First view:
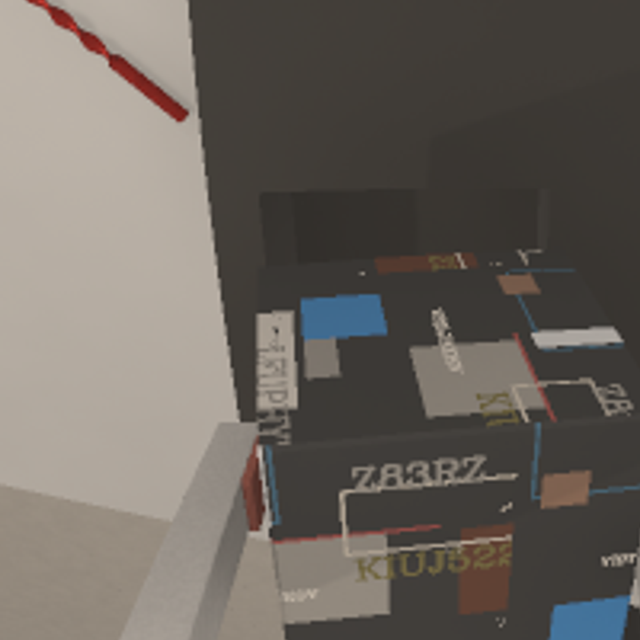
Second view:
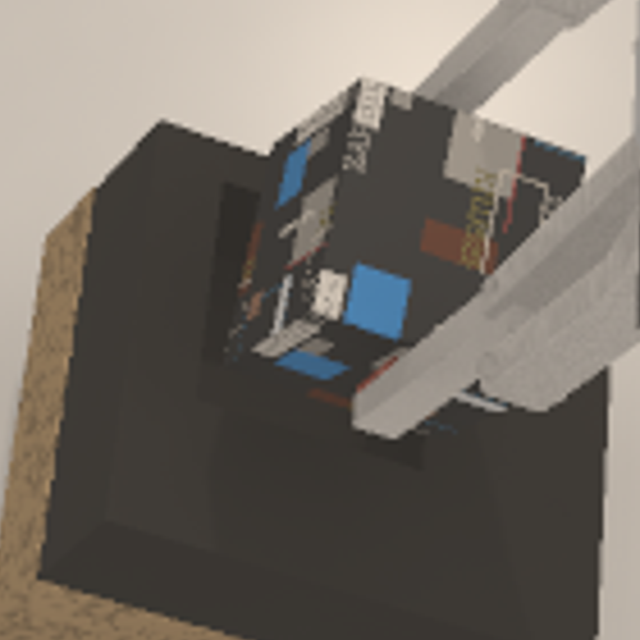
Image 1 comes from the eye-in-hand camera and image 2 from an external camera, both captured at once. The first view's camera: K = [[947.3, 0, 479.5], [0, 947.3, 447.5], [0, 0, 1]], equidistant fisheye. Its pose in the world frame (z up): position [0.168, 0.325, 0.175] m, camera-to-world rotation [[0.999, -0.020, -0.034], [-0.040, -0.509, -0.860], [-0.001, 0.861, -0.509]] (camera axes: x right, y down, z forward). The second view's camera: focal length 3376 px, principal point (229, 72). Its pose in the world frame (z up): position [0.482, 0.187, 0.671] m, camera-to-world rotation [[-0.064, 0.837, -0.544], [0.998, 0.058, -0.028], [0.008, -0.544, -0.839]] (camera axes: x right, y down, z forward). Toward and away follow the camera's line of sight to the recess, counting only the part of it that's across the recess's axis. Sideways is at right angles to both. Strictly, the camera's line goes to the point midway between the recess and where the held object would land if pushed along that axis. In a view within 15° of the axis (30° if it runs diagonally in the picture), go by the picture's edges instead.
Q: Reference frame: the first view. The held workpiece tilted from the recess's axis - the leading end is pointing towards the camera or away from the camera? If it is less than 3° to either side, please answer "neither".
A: neither

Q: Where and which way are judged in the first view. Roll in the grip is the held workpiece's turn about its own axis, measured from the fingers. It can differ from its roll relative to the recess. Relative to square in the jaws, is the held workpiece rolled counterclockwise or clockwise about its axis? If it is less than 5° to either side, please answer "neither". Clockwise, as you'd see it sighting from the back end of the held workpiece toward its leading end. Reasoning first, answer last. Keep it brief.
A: Across its leading end, its midline runs from (274, 395) to (548, 373)
Square in the fingers, that would run from (275, 399) to (548, 369)
So it's rolled about 2° clockwise
Final answer: neither

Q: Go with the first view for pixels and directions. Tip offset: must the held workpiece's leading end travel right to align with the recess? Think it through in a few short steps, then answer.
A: Leading end at (413, 384), recess at (407, 319)
Gap along the axis ≈ 19.8 mm
Pushed straight in, it lands at (420, 329)
Its miss has a component of 14.2 px right
Scale that way ≈ 5.42 px/mm
Offset = 14.2 / 5.42 = 2.6 mm
Final answer: no

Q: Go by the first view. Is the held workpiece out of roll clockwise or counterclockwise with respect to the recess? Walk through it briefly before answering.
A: Across its leading end, its midline runs from (274, 395) to (548, 373)
Matched to the recess, that would run from (274, 399) to (548, 370)
So it's rolled about 2° clockwise
Final answer: clockwise

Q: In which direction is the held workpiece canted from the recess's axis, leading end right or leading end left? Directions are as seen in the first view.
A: left

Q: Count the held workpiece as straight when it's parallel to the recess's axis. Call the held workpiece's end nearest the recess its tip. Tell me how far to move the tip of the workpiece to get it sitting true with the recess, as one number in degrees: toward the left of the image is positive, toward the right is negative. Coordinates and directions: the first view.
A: -11°

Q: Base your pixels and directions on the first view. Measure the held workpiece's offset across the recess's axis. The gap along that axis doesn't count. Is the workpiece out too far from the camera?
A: Yes

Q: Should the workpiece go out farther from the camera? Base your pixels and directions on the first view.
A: No

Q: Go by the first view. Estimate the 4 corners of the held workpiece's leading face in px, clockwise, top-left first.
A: (262, 268), (558, 250), (538, 479), (286, 503)

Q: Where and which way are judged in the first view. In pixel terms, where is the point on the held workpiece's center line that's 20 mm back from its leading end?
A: (431, 455)

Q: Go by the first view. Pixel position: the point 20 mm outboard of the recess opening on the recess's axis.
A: (399, 373)

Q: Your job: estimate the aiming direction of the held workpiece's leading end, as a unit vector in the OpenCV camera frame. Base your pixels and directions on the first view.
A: [-0.19, -0.59, 0.78]

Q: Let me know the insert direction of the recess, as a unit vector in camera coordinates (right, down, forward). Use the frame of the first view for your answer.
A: [0.00, -0.56, 0.83]

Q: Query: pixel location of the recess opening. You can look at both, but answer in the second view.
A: (321, 324)

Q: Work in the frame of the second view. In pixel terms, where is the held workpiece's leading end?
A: (355, 292)

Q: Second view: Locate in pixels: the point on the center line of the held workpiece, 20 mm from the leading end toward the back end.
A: (396, 267)

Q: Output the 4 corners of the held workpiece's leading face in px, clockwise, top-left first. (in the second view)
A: (273, 148), (480, 221), (438, 436), (224, 366)

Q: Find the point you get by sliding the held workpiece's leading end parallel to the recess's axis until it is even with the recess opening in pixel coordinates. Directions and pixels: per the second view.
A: (311, 331)
